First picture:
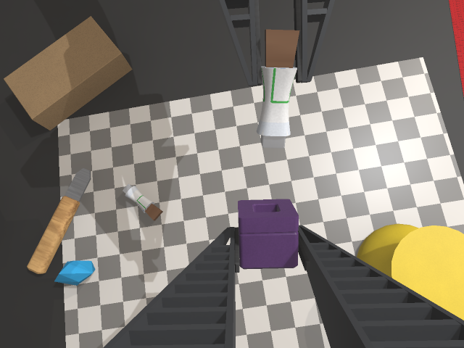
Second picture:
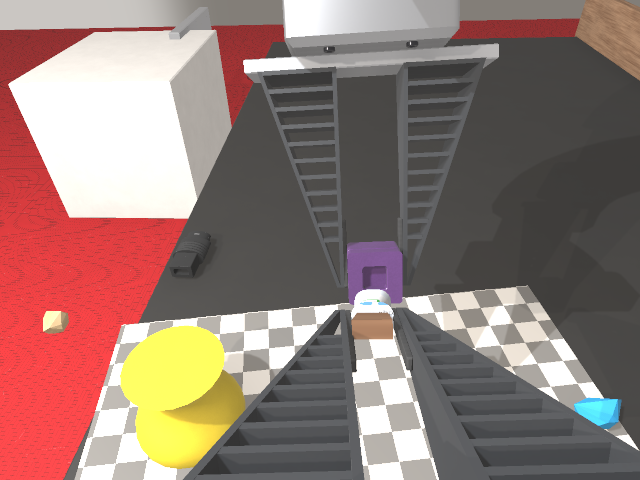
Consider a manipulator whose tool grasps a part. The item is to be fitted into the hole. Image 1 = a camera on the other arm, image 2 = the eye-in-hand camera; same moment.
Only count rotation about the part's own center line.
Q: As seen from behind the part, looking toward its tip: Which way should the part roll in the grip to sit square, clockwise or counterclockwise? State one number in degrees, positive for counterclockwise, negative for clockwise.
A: 1

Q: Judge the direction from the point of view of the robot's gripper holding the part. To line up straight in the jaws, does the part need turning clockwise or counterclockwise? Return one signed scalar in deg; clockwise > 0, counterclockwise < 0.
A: -1
